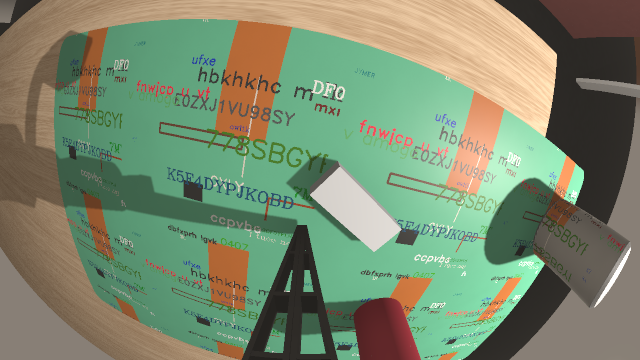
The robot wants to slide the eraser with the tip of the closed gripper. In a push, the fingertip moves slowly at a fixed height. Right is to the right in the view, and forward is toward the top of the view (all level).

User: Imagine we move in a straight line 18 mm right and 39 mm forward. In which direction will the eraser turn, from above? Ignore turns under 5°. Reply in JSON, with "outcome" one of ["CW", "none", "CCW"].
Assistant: {"outcome": "CW"}

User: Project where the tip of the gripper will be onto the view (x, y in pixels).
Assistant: [331, 175]

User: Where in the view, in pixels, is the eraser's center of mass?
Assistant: [357, 209]
